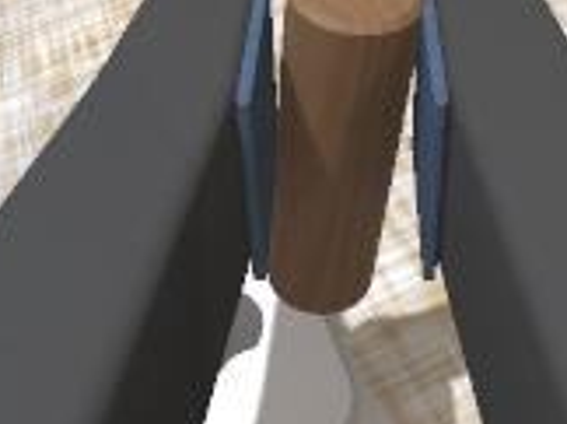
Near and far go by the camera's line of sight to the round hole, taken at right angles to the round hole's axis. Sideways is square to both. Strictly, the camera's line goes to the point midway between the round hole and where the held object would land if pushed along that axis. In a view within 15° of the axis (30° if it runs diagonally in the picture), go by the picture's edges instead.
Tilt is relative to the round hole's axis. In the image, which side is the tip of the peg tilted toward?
Left
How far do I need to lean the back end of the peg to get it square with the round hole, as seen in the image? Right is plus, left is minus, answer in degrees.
-18°
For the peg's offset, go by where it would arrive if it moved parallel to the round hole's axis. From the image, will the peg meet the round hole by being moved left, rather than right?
Yes
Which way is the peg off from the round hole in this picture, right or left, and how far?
Right, 14.1 mm
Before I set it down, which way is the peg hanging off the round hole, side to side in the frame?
Right
